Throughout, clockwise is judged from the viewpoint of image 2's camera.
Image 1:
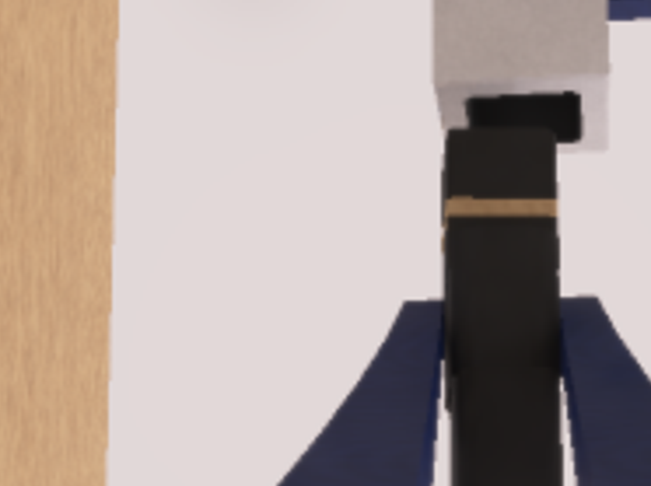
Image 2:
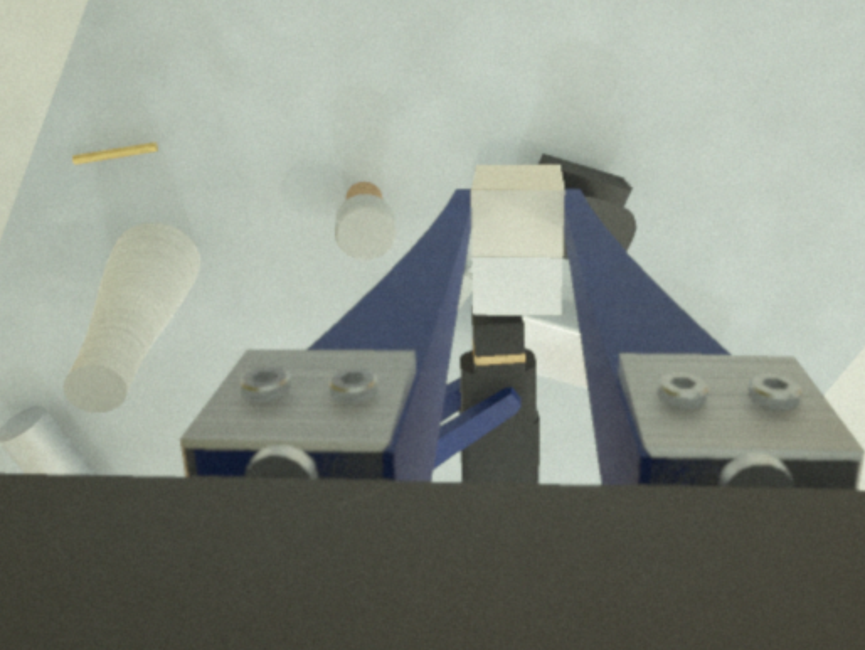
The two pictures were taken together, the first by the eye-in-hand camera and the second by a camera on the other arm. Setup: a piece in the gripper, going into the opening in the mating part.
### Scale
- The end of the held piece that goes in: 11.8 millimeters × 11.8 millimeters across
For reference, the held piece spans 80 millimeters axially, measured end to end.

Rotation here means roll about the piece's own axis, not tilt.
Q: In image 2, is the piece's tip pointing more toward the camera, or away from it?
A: toward
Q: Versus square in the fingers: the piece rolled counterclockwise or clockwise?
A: counterclockwise
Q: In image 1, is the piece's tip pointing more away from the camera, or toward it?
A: away
